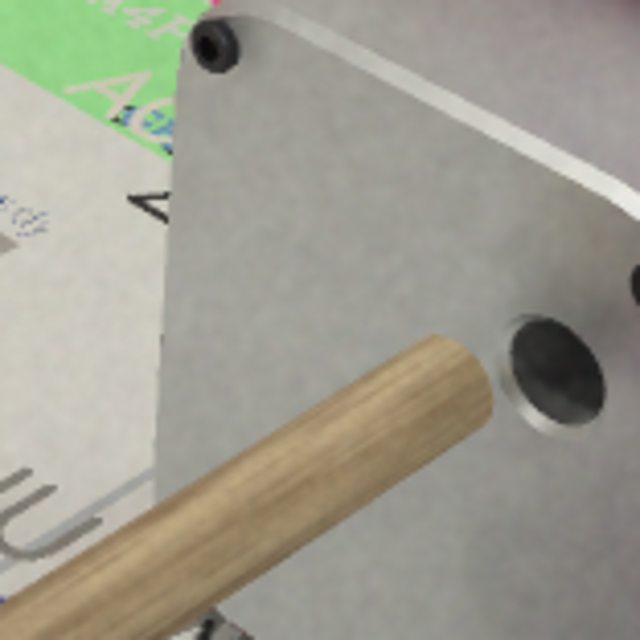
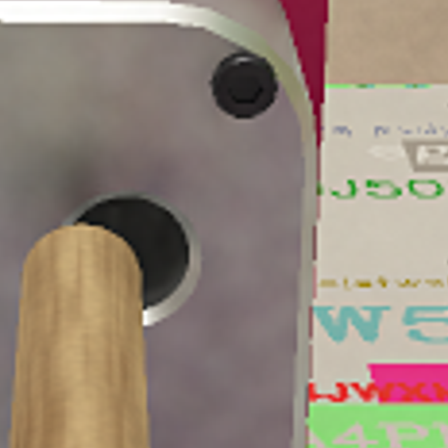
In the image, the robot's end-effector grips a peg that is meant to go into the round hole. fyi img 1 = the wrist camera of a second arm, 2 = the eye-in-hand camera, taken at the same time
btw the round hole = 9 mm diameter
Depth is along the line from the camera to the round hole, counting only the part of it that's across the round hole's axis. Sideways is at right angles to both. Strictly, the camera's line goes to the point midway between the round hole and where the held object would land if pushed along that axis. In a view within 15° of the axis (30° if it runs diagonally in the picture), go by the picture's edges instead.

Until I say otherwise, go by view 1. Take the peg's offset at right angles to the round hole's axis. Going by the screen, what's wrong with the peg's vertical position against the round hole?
It's high
